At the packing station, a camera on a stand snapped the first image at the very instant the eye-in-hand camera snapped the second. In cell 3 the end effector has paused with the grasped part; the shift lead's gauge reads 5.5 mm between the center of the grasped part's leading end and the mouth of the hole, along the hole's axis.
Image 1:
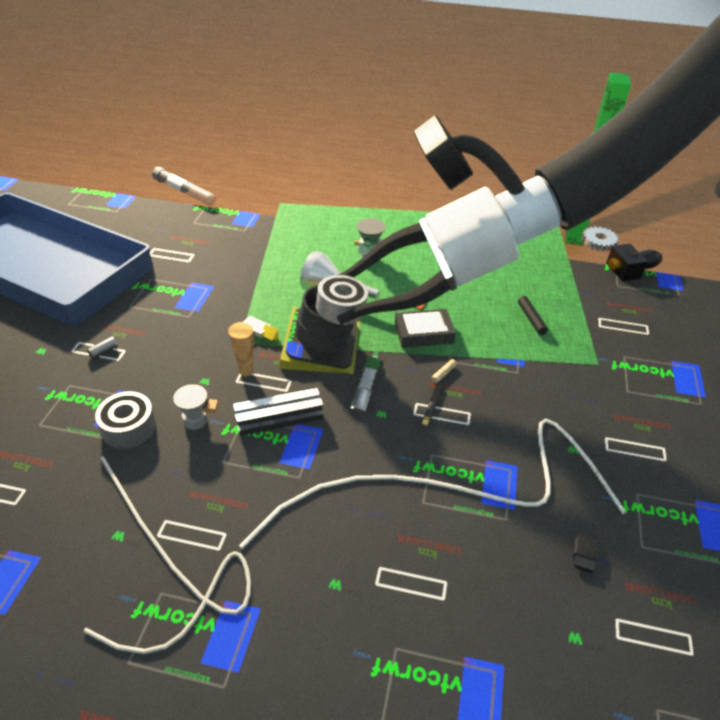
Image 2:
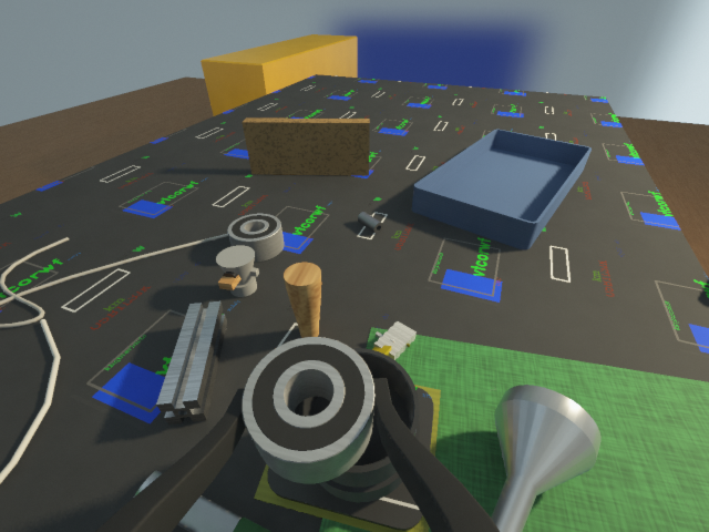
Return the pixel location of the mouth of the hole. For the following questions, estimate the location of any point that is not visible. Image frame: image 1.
(329, 301)

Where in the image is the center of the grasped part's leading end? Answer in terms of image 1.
(340, 308)

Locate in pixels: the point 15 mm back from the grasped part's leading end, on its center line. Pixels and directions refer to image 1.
(342, 295)

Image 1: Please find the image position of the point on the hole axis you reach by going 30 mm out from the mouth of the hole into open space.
(334, 276)

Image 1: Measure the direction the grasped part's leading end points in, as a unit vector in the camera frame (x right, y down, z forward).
[-0.14, 0.73, 0.67]

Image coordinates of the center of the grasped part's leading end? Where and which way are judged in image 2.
(314, 417)

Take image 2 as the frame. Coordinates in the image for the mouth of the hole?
(356, 403)

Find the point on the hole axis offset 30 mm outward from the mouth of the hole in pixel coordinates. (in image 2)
(353, 368)

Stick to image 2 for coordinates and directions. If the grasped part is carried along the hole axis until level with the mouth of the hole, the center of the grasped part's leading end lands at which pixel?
(316, 422)

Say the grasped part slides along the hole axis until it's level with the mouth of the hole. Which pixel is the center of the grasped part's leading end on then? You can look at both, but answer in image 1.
(339, 313)

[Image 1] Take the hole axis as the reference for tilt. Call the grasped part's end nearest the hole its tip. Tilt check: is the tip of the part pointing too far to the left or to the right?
right

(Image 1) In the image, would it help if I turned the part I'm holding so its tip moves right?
No

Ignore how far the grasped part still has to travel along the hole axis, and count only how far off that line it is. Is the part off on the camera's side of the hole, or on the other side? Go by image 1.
the camera's side

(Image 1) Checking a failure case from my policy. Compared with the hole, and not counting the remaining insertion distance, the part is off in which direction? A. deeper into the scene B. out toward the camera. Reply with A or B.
B

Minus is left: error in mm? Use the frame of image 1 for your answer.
12 mm
